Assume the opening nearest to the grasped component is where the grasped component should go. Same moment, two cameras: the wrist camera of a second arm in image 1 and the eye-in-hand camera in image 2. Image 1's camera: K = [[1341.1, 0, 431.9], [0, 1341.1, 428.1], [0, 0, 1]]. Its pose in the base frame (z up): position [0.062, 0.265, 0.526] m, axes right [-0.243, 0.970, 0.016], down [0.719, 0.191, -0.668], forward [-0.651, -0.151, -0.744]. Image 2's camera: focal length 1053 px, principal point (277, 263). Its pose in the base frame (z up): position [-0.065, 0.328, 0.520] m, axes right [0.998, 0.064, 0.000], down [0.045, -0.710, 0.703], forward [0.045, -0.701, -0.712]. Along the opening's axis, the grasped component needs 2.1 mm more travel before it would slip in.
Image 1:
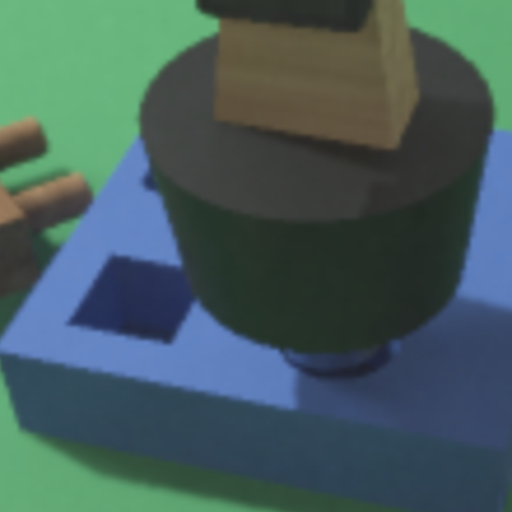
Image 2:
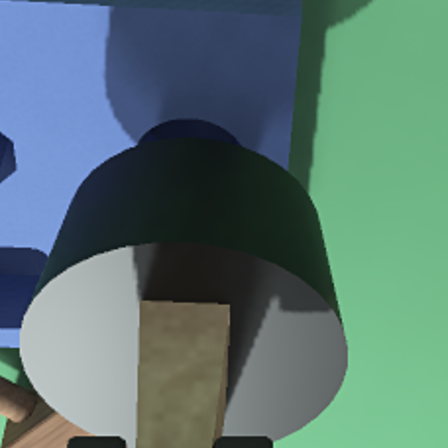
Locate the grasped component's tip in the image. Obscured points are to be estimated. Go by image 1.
(330, 331)

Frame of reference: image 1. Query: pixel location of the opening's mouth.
(339, 335)

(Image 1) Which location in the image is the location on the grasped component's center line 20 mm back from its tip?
(324, 223)

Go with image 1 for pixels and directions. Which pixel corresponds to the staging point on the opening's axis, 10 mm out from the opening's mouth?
(336, 284)

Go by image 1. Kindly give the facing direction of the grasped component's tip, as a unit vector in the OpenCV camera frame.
[-0.02, 0.67, 0.74]

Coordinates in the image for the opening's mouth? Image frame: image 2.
(190, 164)

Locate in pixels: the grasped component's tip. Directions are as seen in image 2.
(199, 176)

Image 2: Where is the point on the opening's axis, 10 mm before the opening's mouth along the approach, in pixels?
(186, 205)

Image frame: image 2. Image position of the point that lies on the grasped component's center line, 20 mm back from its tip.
(192, 265)

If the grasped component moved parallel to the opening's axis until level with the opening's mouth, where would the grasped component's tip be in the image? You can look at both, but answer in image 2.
(200, 168)

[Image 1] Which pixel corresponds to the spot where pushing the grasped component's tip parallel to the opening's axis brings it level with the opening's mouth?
(331, 342)

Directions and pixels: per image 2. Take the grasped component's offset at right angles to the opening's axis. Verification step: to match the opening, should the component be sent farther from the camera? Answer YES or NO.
NO

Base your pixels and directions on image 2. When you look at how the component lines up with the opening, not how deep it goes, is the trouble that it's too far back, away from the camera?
Yes

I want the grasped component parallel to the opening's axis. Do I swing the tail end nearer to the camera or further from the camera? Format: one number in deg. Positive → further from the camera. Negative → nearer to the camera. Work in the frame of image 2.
0

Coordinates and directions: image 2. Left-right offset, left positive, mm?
-1.7 mm
